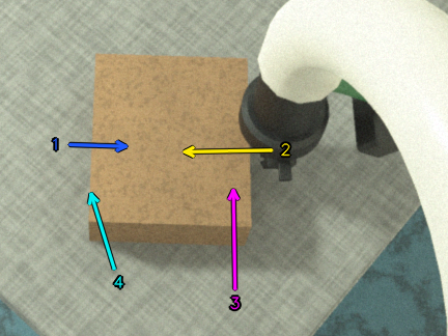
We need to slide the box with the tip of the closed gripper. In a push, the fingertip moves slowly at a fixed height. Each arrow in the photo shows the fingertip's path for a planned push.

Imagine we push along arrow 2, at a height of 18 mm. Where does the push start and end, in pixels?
From [271, 150] to [184, 151]

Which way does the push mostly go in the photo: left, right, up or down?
left

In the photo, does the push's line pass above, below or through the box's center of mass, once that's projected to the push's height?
Through it

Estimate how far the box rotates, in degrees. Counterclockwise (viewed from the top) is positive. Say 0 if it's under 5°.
0
